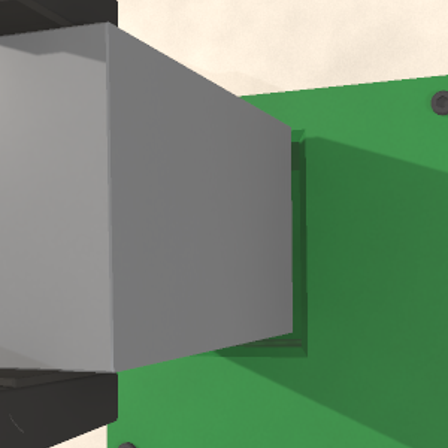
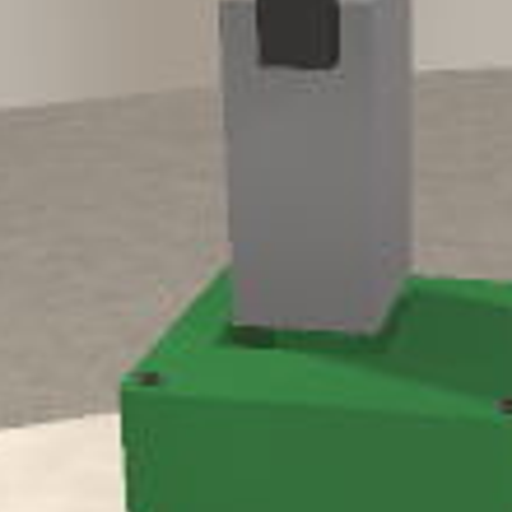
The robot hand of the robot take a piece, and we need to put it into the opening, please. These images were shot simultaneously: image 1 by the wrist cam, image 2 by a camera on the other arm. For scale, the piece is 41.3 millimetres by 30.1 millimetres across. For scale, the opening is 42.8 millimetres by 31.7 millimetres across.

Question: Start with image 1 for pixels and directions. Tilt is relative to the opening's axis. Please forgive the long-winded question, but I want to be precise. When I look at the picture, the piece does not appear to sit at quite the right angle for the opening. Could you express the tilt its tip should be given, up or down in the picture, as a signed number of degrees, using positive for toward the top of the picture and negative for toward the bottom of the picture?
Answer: -2°

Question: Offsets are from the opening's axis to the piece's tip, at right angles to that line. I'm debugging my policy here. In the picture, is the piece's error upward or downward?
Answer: Upward

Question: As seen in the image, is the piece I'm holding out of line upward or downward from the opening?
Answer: upward
